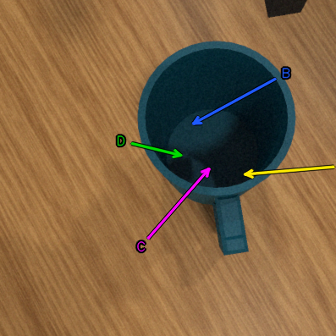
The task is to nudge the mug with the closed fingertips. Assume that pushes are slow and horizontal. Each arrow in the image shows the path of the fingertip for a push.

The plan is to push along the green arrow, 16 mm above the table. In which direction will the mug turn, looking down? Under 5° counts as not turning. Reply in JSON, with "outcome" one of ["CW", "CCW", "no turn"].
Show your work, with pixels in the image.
The push goes from [132, 143] to [180, 155].
In the image, it goes mostly right.
The center of mass is at [215, 152]. Projected to the push's height, it's at [214, 159].
The push's line passes through the center of mass.
Pushing right, through the center of mass, slides it with almost no turn.
Answer: {"outcome": "no turn"}
